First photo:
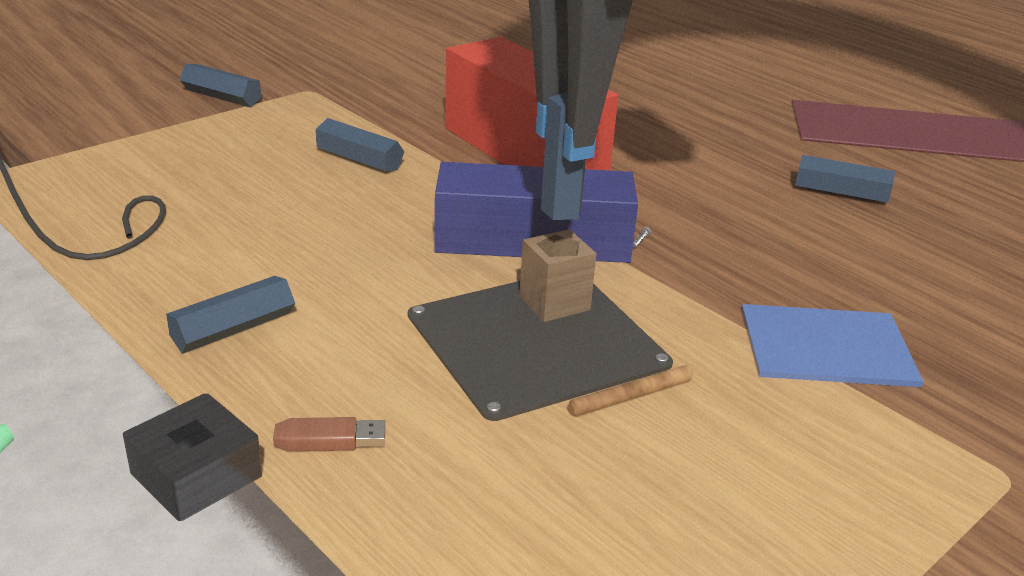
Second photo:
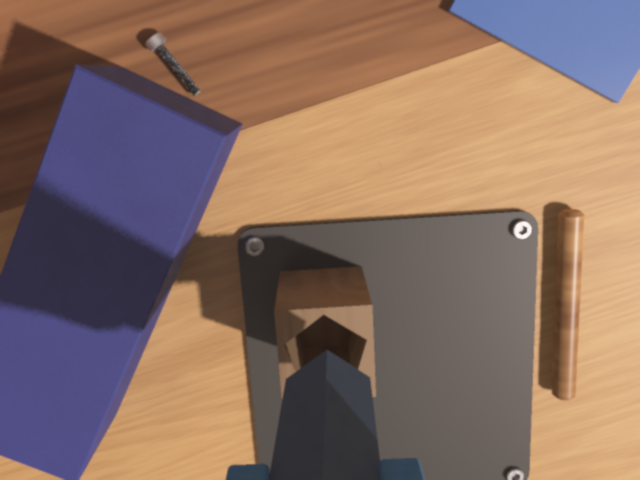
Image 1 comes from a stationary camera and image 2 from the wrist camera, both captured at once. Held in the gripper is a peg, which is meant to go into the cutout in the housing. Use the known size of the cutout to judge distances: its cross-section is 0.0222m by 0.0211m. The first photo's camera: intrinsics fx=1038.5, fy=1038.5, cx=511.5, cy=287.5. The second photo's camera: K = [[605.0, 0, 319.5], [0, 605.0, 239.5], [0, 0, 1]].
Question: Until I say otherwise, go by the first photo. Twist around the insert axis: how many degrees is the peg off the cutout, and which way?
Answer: 2°, clockwise

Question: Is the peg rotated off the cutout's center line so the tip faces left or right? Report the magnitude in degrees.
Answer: 0°

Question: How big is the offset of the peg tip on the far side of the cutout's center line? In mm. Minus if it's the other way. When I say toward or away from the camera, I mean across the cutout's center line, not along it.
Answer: 0

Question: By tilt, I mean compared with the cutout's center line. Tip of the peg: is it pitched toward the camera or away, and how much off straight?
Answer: Toward, 3°

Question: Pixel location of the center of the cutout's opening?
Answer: [559, 246]

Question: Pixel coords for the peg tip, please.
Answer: [562, 211]

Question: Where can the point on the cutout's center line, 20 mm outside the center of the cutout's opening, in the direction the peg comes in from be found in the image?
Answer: [562, 210]

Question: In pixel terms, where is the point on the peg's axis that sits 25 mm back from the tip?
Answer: [566, 163]

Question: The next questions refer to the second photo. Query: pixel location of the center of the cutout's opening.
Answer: [326, 354]

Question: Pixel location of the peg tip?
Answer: [328, 390]

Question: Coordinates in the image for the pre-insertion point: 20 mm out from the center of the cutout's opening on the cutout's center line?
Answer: [328, 392]

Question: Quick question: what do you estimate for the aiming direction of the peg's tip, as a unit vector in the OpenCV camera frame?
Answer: [0.03, -0.25, 0.97]

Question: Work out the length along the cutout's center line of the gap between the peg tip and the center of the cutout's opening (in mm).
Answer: 19 mm

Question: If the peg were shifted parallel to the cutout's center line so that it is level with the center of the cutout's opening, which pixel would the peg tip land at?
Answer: [326, 354]

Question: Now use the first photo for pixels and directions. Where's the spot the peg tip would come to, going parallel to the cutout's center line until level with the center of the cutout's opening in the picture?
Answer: [559, 246]
